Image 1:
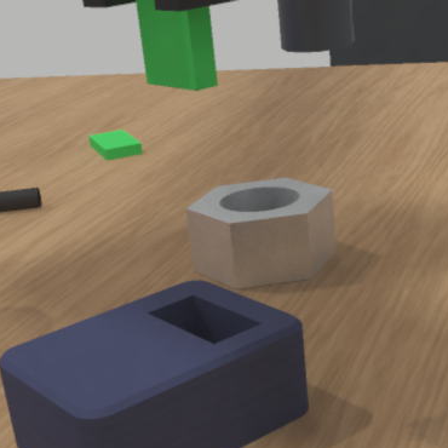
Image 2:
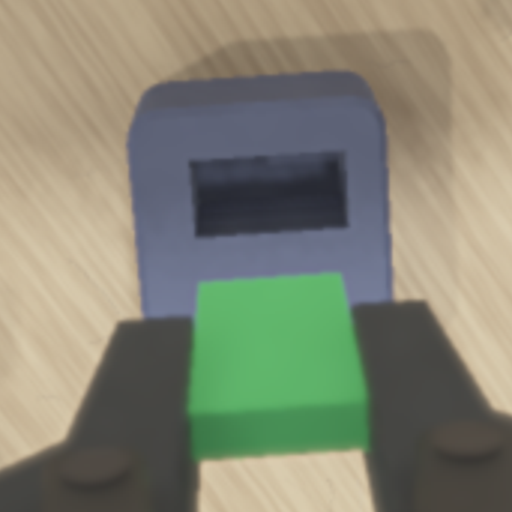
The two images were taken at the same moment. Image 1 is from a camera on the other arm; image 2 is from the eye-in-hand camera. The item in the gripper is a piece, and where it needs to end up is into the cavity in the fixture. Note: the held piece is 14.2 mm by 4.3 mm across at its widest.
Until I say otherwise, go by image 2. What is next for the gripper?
It's lined up and straight, so guide it straight in.
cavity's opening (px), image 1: [202, 318]
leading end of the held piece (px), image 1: [181, 84]
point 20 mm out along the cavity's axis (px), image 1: [189, 212]
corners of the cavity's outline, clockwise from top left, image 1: [147, 313], [193, 295], [261, 323], [213, 344]
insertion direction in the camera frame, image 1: [0.10, 0.91, 0.41]
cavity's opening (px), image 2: [269, 194]
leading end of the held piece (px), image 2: [271, 297]
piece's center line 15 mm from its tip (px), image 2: [275, 360]
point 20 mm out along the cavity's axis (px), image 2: [274, 245]
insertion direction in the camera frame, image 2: [-0.03, -0.22, 0.98]
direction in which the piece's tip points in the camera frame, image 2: [-0.03, -0.22, 0.98]
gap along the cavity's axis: 41 mm
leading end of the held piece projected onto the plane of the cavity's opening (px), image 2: [263, 180]
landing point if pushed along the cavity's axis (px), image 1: [209, 313]
